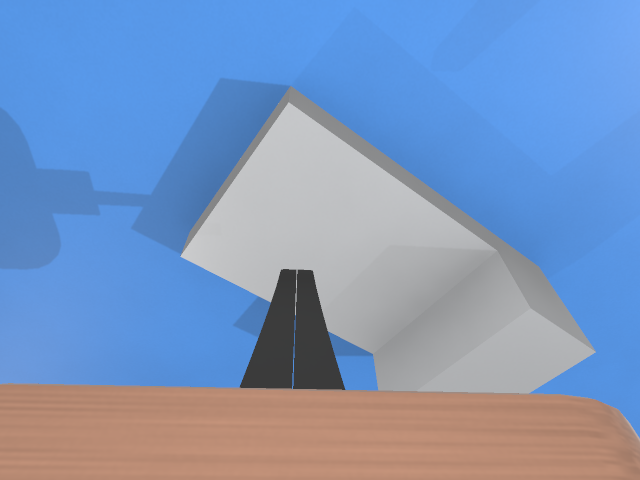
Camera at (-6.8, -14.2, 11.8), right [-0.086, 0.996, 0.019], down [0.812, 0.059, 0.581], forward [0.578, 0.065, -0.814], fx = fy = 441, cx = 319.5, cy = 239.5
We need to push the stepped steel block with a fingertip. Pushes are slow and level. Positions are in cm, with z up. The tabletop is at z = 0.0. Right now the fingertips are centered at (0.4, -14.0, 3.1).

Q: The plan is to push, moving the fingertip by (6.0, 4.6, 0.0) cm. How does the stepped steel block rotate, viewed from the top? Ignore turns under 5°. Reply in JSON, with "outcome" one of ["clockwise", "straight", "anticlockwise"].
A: {"outcome": "anticlockwise"}
